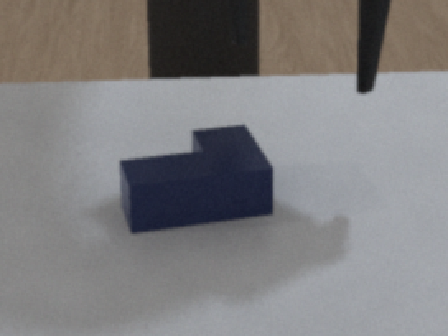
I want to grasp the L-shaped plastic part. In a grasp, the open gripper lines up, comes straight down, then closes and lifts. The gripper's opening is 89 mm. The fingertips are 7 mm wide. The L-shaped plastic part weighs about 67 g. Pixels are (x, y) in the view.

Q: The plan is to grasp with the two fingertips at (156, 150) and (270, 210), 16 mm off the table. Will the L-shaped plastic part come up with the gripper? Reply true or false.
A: true
